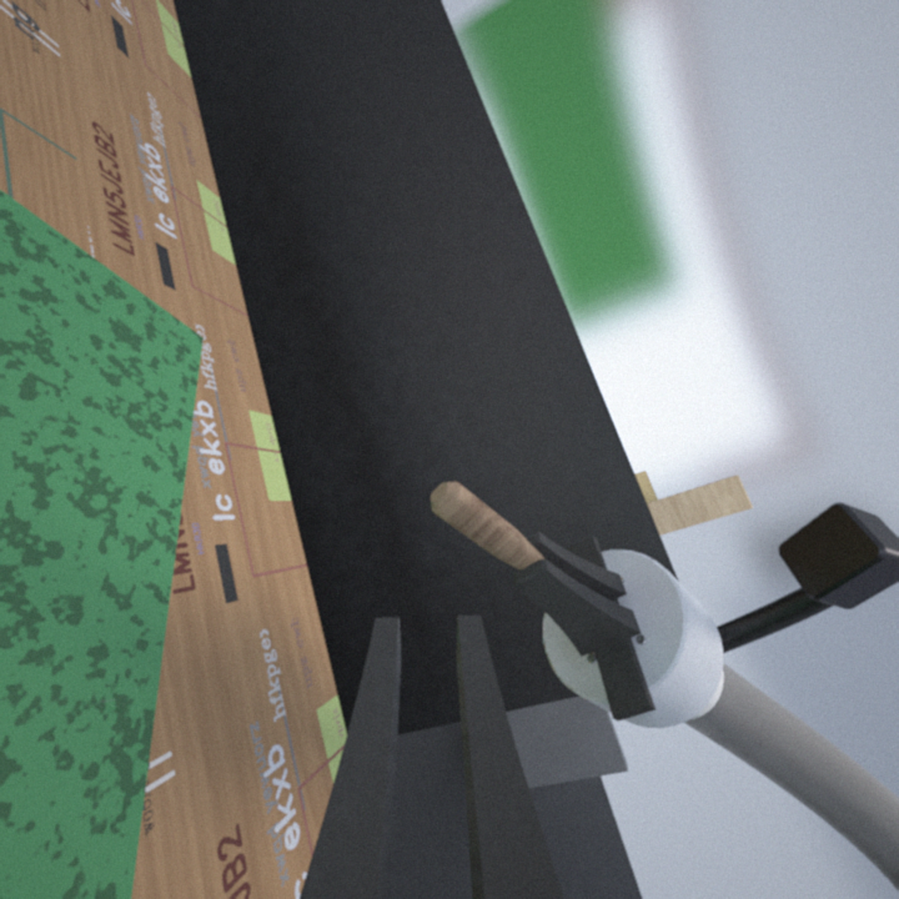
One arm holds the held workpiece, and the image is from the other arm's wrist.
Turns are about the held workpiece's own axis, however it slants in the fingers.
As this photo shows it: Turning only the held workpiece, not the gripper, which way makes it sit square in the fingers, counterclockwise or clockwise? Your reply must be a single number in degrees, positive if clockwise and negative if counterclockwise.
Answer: 19
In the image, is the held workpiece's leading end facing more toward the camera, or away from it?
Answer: Toward
